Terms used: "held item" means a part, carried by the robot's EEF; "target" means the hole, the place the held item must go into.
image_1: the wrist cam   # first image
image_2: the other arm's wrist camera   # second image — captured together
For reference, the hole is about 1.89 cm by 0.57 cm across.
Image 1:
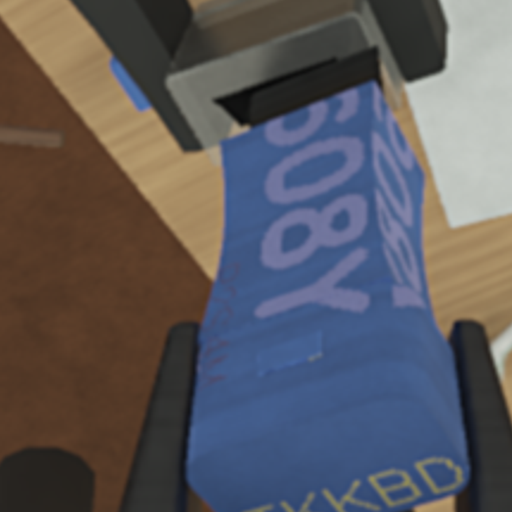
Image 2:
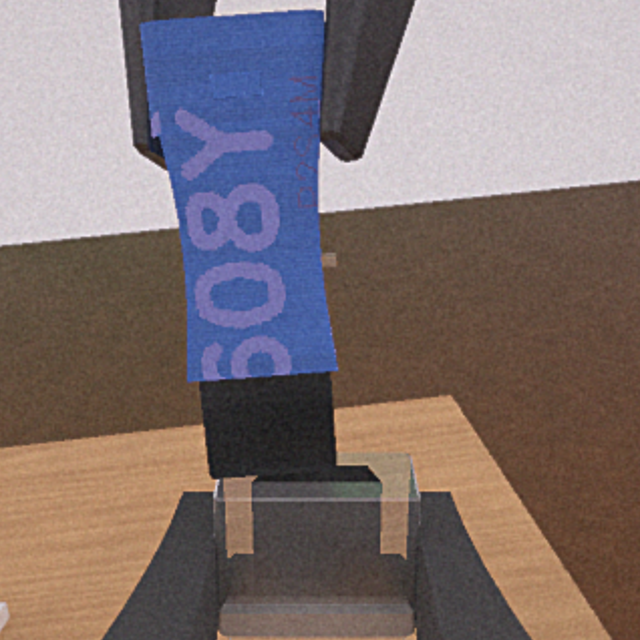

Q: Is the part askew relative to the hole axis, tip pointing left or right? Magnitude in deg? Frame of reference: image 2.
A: right, 4°
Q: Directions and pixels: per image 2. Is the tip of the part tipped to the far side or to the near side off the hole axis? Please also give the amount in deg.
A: near side, 6°
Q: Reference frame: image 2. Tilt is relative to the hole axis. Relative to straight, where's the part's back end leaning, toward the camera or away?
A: It's leaning away from the camera.
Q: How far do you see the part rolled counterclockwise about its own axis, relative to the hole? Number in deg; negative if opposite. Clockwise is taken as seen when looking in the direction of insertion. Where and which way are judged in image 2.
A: 1
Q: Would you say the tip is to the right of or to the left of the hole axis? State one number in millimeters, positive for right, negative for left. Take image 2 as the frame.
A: -6.3
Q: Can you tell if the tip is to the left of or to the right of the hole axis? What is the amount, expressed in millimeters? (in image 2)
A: left, 6.3 mm
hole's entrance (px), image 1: [281, 95]
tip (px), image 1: [322, 84]
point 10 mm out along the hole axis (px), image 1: [271, 135]
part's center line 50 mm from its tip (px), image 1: [326, 371]
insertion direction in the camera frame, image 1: [0.10, -0.58, 0.81]
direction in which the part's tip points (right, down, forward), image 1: [-0.01, -0.63, 0.77]
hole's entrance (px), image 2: [316, 474]
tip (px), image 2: [274, 468]
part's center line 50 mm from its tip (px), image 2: [242, 117]
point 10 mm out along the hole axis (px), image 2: [316, 411]
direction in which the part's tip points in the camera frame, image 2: [0.07, 0.96, 0.26]
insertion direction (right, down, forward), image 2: [0.00, 0.93, 0.36]
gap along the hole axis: 0.9 mm
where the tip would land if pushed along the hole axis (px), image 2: [274, 474]
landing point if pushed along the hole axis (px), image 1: [323, 80]
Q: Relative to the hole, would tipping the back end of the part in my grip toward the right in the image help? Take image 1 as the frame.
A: No
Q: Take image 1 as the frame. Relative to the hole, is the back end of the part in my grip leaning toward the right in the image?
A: Yes
